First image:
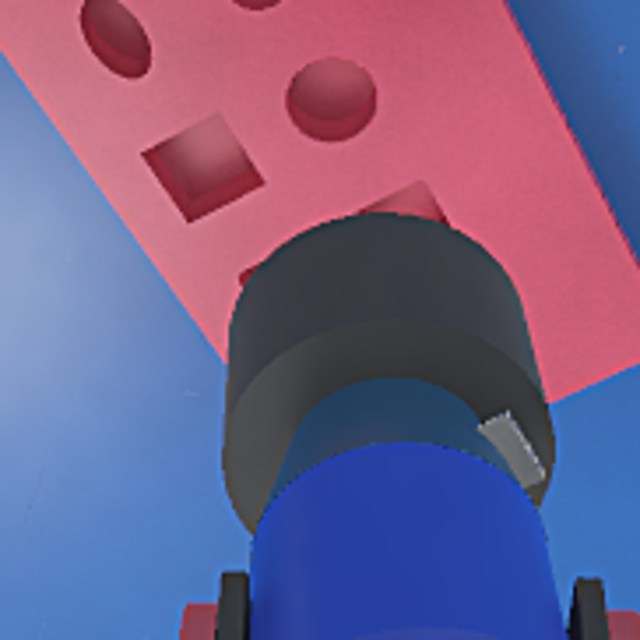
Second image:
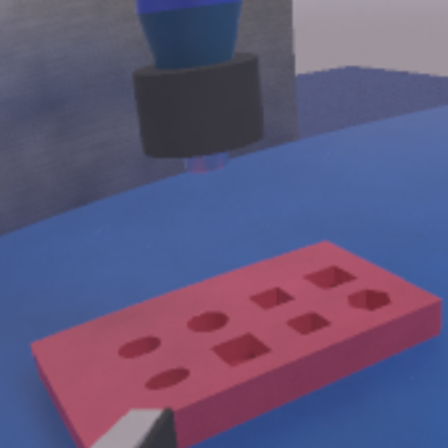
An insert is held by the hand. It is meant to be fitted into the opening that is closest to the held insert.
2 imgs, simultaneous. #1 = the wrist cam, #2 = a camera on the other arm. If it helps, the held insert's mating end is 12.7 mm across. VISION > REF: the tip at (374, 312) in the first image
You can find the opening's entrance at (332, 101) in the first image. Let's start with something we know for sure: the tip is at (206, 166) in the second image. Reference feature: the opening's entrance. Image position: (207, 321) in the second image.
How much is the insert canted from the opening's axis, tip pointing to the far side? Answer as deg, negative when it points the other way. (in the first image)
1

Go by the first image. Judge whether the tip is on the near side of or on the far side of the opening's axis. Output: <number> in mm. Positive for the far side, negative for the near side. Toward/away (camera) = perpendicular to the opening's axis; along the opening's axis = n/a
5.9

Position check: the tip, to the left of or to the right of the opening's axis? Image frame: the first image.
right

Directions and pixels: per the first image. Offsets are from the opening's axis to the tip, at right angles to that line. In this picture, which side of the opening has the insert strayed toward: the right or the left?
It has strayed toward the right.

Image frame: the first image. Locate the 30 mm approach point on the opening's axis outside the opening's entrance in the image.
(340, 200)

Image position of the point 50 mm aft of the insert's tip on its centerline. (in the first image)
(401, 591)

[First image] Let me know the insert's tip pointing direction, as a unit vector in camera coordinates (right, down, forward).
[-0.03, -0.55, 0.84]

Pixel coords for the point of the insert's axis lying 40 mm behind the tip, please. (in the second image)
(191, 27)

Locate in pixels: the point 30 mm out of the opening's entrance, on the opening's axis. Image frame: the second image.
(194, 231)

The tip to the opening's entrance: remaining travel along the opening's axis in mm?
48.1 mm

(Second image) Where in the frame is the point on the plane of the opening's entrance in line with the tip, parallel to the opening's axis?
(225, 314)

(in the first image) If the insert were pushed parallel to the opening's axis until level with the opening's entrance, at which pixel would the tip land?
(355, 136)

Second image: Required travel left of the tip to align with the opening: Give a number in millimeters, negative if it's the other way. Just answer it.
5.9

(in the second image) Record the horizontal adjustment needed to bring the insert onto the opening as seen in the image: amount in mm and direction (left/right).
5.9 mm left
